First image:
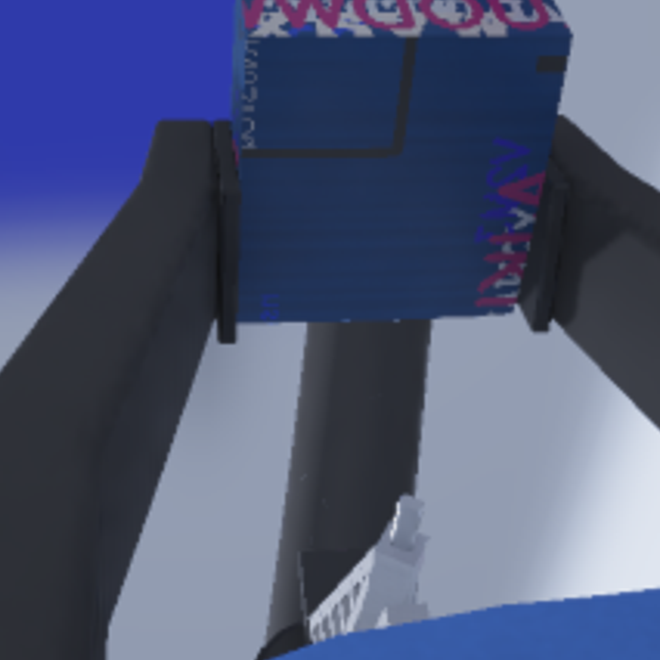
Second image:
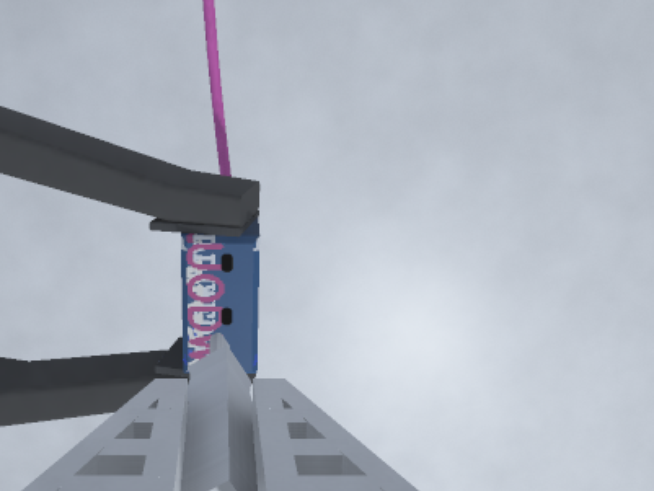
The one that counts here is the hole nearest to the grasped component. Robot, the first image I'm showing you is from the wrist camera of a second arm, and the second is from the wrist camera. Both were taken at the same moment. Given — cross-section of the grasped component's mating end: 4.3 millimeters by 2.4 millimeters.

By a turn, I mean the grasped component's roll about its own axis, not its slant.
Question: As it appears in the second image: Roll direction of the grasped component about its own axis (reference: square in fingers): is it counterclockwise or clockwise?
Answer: counterclockwise
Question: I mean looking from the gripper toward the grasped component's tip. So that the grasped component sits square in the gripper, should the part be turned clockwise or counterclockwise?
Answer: clockwise
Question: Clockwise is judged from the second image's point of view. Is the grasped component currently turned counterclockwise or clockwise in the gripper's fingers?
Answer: counterclockwise
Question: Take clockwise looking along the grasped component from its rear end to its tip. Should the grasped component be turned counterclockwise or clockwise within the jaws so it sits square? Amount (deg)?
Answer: clockwise, 31.2 degrees
